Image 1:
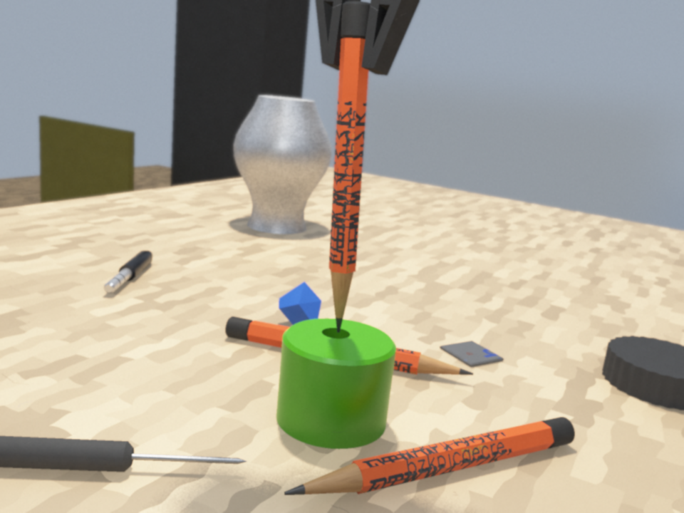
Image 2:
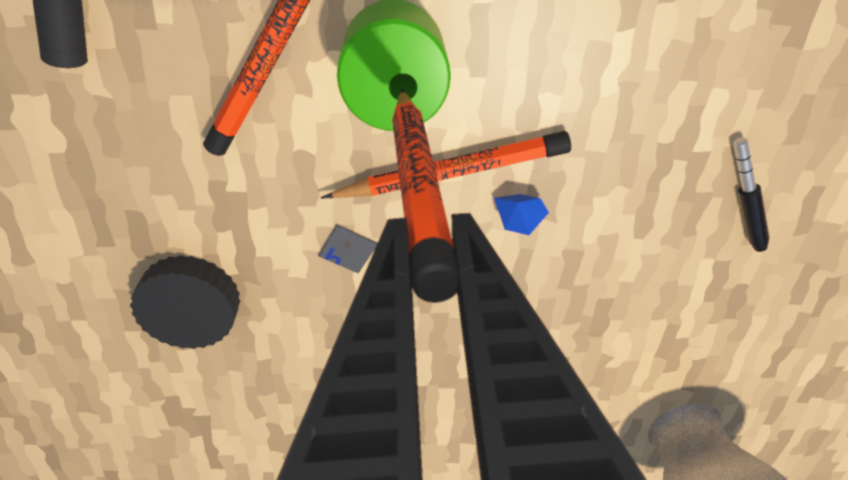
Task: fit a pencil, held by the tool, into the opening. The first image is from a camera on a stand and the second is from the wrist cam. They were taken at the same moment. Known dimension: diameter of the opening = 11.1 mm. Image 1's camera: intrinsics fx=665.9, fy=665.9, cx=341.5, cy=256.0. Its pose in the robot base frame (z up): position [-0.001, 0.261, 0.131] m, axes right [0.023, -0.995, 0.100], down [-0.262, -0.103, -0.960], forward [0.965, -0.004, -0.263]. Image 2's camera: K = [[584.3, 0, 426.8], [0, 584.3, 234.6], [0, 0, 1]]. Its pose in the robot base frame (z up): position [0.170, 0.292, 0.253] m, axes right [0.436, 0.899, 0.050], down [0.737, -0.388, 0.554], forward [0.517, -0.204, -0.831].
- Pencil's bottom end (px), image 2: (402, 90)
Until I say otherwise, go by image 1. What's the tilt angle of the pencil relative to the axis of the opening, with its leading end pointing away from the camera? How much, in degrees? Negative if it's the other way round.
-1
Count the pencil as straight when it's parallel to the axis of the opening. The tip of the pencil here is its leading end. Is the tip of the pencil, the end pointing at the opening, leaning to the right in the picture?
Yes
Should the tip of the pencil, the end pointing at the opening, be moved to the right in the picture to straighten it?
No
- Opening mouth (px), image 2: (403, 87)
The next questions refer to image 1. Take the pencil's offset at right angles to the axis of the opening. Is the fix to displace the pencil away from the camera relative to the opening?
No
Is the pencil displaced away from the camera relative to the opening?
Yes
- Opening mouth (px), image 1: (335, 333)
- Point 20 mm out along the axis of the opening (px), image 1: (341, 284)
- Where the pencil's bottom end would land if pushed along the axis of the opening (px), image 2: (402, 90)
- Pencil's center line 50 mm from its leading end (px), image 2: (412, 145)
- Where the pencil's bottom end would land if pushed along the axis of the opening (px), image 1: (338, 332)
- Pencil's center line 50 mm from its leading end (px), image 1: (345, 205)
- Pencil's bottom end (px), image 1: (338, 332)
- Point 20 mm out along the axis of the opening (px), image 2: (404, 106)
